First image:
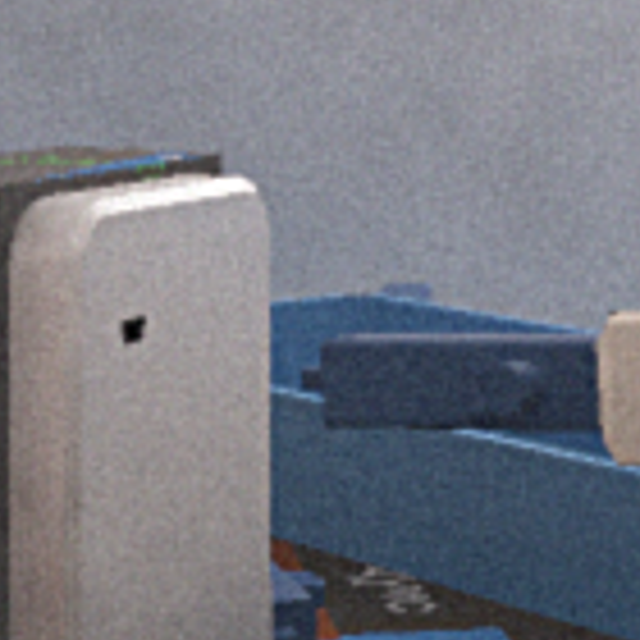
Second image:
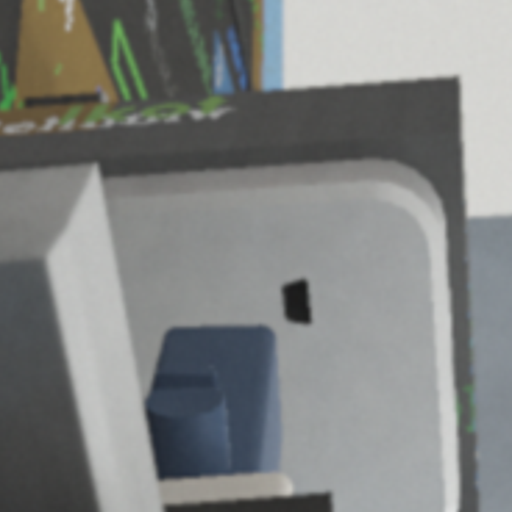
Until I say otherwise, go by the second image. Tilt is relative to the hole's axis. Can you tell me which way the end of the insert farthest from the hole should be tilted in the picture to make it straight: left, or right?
Left

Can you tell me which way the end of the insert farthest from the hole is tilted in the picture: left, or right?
Right

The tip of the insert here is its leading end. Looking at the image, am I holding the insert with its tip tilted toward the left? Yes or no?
Yes

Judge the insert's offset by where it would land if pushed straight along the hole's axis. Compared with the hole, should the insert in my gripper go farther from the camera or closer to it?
It should go farther from the camera.

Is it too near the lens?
Yes

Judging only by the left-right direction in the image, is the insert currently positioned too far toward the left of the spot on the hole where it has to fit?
Yes
